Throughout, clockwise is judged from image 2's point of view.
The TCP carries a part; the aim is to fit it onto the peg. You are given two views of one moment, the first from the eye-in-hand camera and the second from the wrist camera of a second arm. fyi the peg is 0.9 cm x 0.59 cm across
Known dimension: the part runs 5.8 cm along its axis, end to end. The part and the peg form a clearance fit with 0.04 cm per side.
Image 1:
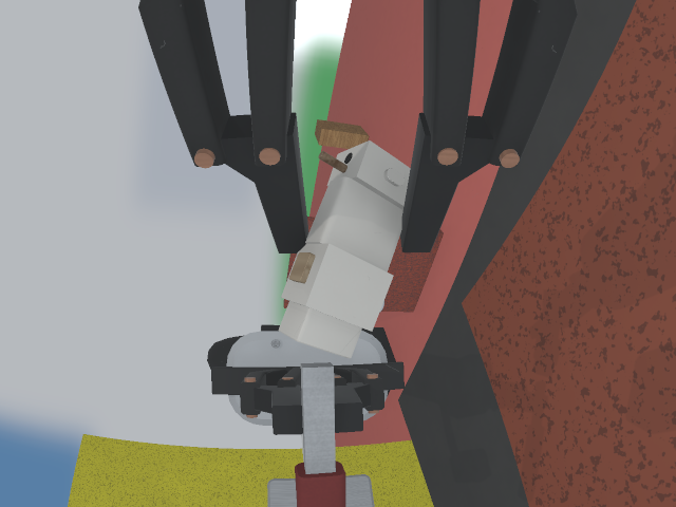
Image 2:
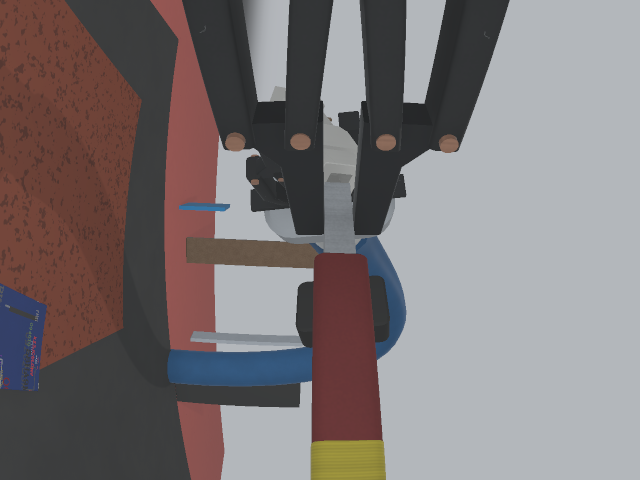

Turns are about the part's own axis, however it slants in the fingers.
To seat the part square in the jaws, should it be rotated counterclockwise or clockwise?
Counterclockwise
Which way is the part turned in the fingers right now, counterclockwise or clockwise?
Clockwise
